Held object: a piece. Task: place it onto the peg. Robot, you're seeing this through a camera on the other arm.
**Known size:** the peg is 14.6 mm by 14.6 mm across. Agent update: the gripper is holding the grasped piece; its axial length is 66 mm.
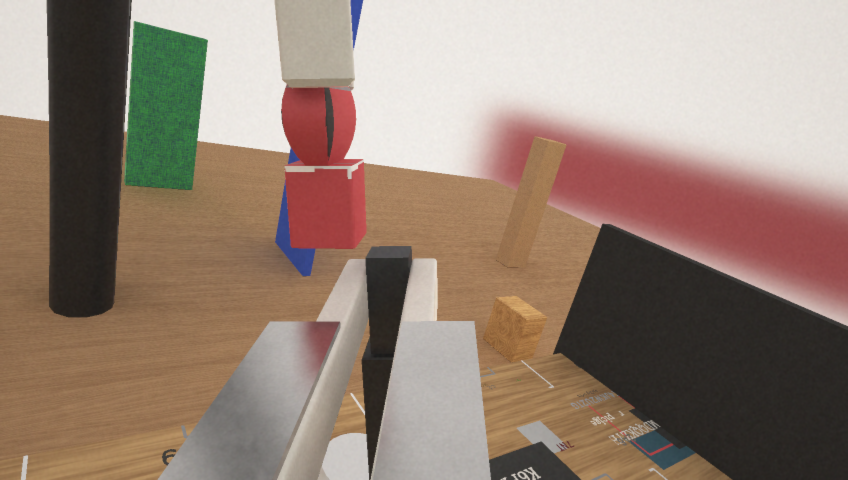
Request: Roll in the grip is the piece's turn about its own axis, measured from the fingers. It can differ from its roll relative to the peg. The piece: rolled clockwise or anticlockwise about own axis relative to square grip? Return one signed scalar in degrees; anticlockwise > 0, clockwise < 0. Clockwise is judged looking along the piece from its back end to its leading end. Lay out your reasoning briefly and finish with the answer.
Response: Across its leading end, its midline runs from (299, 239) to (361, 240)
Square in the fingers, that would run from (298, 241) to (362, 238)
So it's rolled about 12° clockwise
So: -12

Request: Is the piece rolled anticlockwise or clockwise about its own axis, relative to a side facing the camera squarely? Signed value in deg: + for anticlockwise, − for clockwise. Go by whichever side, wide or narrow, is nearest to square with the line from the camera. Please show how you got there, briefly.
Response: Across its leading end, its midline runs from (299, 239) to (361, 240)
Square to the camera, that would run from (298, 241) to (362, 238)
So it's rolled about 15° clockwise
So: -15

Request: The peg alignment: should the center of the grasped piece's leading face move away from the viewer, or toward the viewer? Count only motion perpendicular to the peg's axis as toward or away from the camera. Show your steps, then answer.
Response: Leading end at (330, 239), peg at (389, 251)
Gap along the axis ≈ 8.2 mm
Pushed straight on, it lands at (332, 264)
Its miss has a component of 9.0 px toward the viewer
Scale that way ≈ 0.85 px/mm
Offset = 9.0 / 0.85 = 10.6 mm
So: Away

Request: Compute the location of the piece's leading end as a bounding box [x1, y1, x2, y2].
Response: [289, 231, 367, 249]

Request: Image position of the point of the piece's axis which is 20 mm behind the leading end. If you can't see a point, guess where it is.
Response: (327, 177)

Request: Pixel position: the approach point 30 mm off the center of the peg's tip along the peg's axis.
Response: (385, 165)

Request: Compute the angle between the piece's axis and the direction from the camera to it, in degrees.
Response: 75°

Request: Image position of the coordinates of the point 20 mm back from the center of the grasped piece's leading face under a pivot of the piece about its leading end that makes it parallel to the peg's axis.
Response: (325, 177)
